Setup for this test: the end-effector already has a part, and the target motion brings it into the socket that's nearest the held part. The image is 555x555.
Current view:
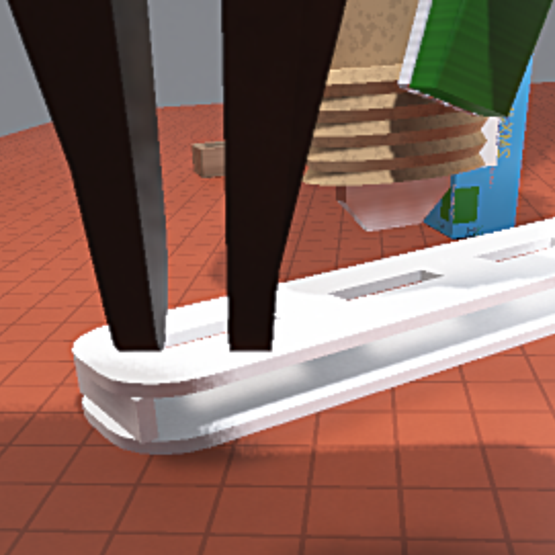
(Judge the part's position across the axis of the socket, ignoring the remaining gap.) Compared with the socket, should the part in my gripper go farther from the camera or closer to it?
It should go farther from the camera.

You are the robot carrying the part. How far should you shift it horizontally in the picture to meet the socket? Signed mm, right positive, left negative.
-0.8 mm

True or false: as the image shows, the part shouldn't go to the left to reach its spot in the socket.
False

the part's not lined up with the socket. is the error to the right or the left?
to the right
